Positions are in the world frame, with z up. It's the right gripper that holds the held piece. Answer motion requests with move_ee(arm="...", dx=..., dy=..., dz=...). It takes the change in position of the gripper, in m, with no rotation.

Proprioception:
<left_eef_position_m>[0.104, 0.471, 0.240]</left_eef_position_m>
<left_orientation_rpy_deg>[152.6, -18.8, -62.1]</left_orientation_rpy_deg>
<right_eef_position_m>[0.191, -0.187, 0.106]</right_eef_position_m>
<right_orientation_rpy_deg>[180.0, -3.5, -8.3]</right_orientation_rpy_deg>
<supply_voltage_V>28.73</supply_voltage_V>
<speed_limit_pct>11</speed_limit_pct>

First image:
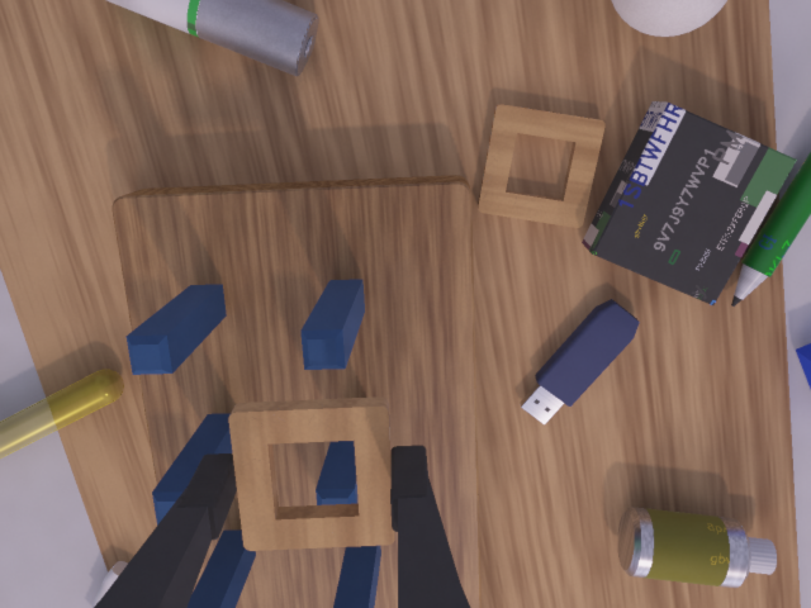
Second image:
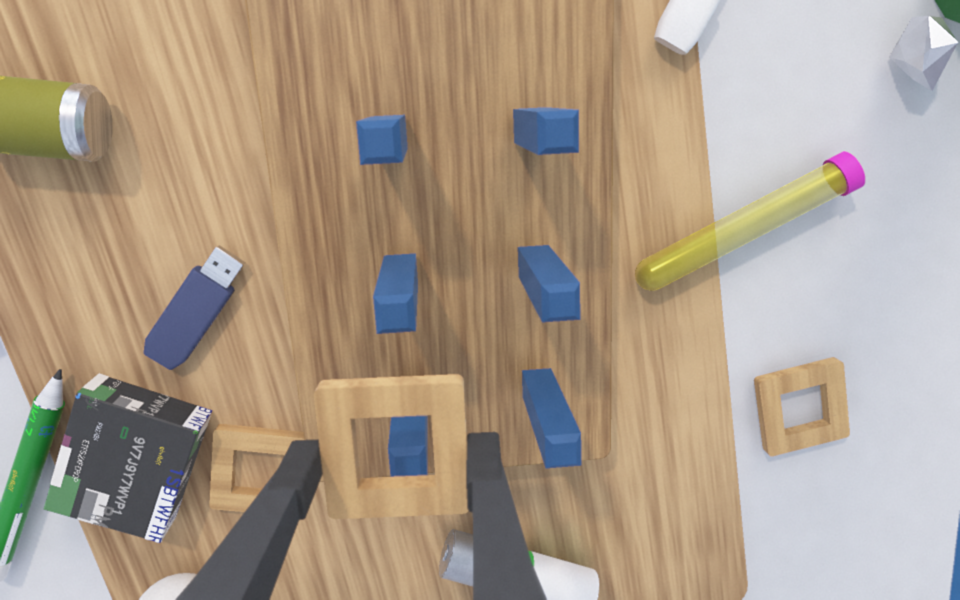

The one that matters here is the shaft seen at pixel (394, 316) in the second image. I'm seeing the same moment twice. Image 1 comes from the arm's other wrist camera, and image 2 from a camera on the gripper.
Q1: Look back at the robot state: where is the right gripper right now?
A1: [0.191, -0.187, 0.106]
